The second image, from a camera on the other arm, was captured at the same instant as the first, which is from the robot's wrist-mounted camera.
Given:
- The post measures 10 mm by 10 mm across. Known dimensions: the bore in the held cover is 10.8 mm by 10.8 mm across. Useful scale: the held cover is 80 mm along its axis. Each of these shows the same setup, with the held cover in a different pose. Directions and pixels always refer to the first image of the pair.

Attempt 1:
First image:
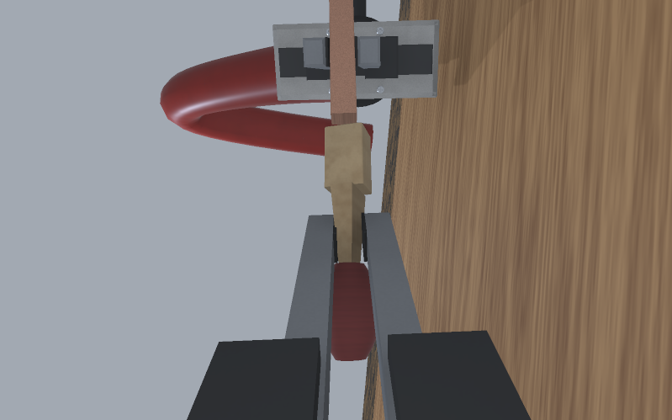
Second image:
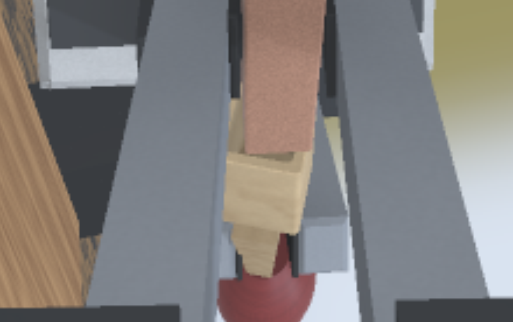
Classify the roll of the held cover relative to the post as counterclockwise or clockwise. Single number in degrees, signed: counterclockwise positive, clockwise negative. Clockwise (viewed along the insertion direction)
15
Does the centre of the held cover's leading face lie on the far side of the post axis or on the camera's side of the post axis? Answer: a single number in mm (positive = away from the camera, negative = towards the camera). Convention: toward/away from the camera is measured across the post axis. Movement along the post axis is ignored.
-3.1
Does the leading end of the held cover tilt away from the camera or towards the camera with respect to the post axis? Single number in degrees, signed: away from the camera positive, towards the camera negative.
0

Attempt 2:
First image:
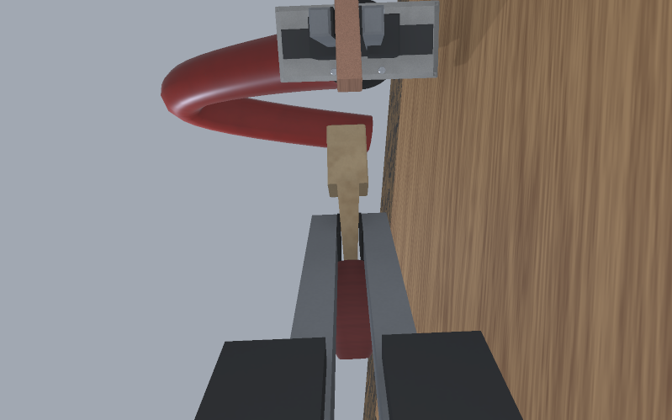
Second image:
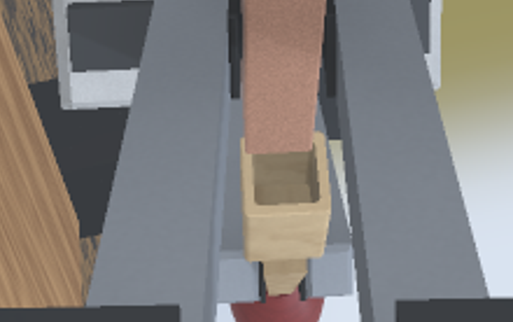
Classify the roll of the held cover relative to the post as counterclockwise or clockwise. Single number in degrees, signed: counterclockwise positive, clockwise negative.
0
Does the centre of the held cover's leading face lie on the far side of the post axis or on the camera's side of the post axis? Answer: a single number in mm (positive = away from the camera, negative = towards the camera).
-1.9
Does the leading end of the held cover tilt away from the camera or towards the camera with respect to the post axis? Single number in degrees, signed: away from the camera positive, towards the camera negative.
4

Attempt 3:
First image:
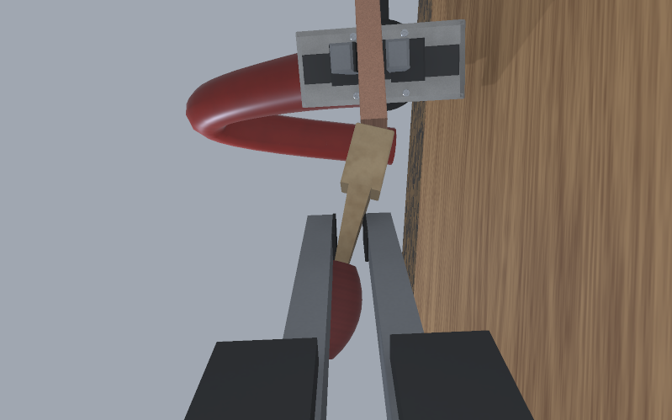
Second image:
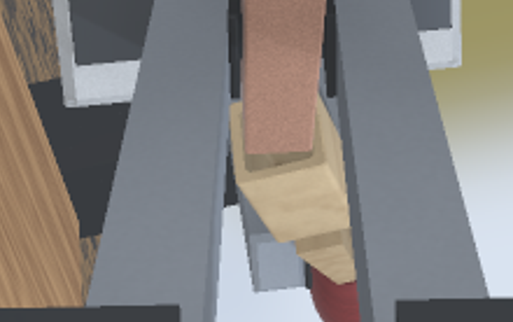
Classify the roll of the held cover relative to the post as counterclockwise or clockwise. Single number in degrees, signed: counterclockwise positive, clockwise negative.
-3
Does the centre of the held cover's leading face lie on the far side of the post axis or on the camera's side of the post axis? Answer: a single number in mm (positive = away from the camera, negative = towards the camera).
-0.1
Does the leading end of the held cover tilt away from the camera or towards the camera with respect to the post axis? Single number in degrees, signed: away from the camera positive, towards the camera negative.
-1

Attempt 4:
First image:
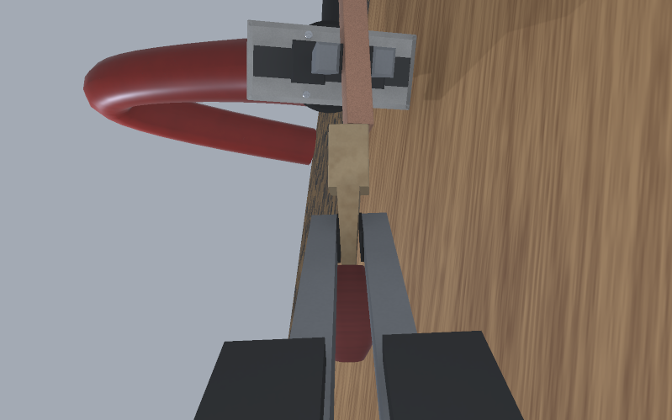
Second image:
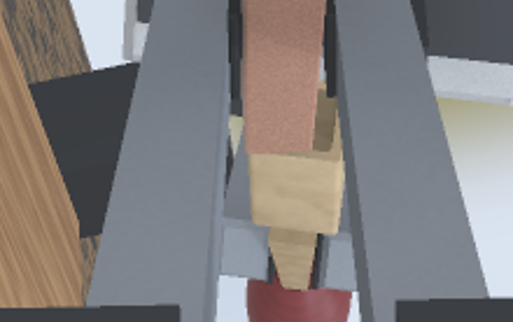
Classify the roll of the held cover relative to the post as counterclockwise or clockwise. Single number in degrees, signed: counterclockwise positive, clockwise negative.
13
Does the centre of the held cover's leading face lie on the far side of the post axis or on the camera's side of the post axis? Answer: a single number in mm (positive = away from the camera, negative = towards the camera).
-2.2
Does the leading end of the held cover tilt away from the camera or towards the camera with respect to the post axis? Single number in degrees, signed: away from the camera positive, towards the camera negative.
-3

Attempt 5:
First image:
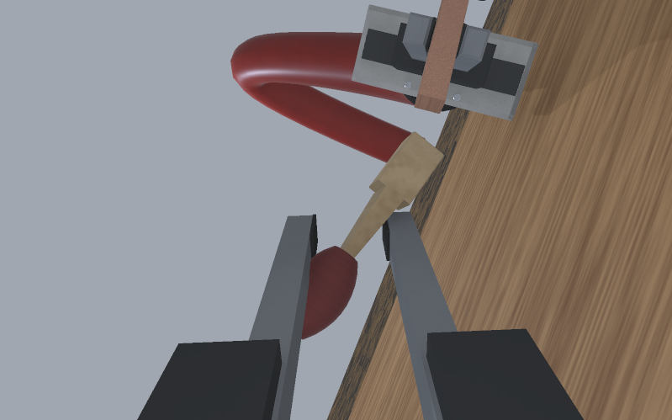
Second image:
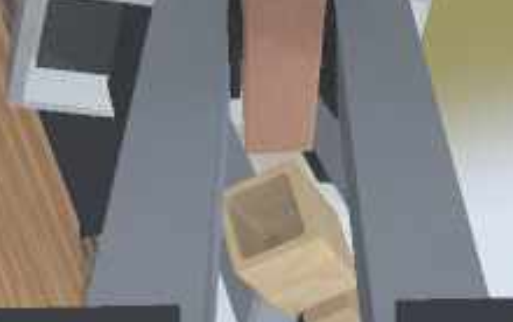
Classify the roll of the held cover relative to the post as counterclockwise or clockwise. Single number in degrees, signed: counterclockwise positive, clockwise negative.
-12
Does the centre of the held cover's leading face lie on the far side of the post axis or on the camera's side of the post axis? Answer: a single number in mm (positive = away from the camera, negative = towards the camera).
8.8
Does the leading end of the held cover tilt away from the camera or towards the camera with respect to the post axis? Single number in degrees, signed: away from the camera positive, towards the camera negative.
3

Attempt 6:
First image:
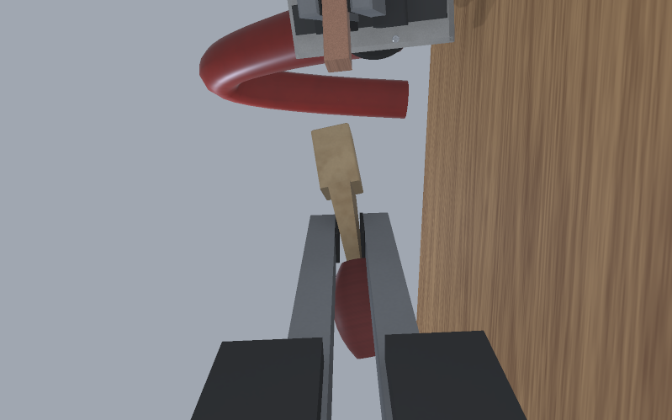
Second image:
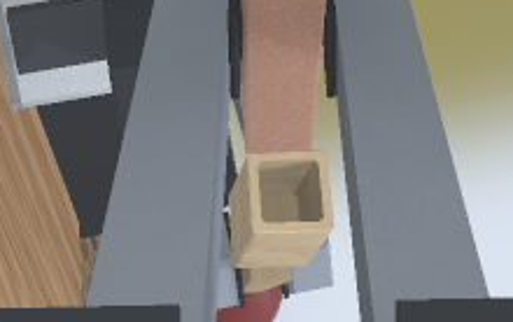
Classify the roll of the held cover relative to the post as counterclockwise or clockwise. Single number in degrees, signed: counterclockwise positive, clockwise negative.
-1
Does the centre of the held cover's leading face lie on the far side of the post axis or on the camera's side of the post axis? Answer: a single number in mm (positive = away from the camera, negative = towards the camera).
-1.8
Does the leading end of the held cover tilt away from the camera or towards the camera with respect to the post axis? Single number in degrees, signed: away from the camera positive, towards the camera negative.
8
